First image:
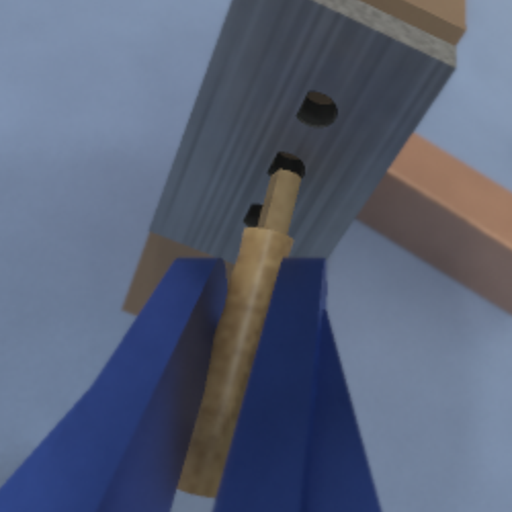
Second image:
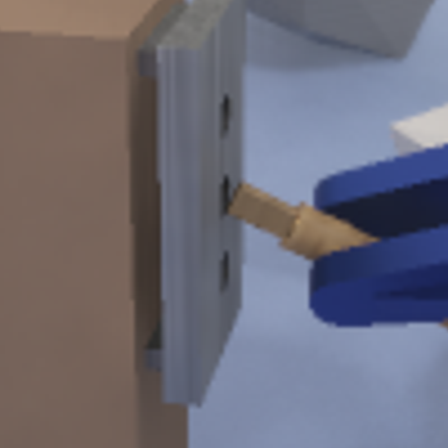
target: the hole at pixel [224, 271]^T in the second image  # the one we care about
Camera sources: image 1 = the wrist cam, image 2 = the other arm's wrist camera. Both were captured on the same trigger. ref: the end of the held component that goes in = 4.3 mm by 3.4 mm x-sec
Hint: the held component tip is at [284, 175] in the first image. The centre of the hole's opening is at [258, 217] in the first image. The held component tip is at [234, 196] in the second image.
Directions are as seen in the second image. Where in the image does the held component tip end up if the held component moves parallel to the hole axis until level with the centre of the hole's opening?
[225, 195]
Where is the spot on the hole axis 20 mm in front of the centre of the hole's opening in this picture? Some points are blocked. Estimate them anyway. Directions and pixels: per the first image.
[209, 351]
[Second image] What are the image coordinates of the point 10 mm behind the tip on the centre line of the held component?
[307, 232]
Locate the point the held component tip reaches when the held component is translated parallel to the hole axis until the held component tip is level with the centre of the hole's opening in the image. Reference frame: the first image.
[286, 169]
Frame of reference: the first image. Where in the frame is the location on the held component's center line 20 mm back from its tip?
[240, 343]
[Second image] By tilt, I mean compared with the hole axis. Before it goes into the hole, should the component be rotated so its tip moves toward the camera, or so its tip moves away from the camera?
It should be rotated so its tip moves away from the camera.
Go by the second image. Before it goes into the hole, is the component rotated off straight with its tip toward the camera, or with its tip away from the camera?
It's rotated with its tip toward the camera.
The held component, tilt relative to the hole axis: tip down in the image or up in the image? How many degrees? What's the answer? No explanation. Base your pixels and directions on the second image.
20° up
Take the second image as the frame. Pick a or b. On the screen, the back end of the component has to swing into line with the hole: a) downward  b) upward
b
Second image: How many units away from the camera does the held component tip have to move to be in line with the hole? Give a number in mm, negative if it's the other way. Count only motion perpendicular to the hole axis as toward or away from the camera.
4.6
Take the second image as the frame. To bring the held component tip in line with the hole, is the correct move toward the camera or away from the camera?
Away
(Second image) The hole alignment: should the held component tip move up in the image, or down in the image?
Down
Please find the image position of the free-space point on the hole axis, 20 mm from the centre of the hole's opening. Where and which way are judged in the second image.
[387, 289]
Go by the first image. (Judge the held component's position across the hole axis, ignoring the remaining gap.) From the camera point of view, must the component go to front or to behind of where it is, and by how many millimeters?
To behind, 10.2 mm
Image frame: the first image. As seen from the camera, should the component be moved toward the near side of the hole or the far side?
far
